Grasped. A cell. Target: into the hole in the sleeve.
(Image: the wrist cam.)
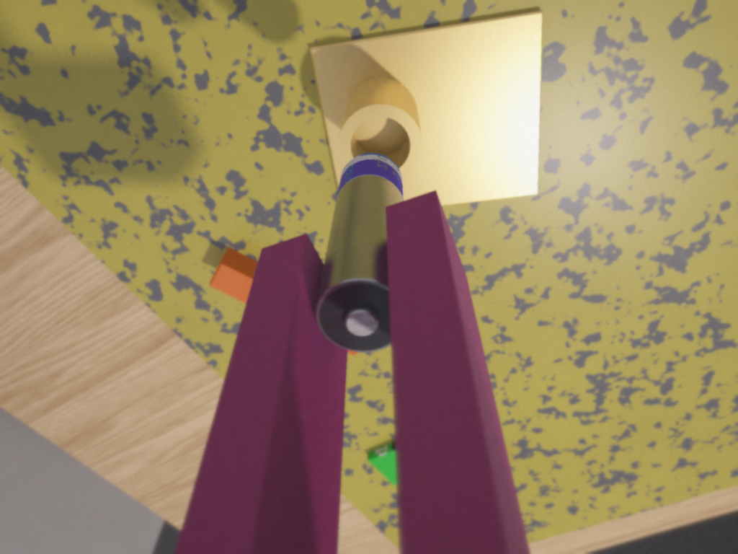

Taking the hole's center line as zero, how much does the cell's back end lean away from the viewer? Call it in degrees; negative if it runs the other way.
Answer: 0
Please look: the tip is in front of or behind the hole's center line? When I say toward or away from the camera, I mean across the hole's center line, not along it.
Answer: In front
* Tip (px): (371, 182)
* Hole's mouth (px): (380, 146)
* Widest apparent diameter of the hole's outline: 60 px
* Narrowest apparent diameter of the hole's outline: 58 px
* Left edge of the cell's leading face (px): (340, 180)
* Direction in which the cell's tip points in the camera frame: [0.03, -0.56, 0.83]
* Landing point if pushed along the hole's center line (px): (374, 132)
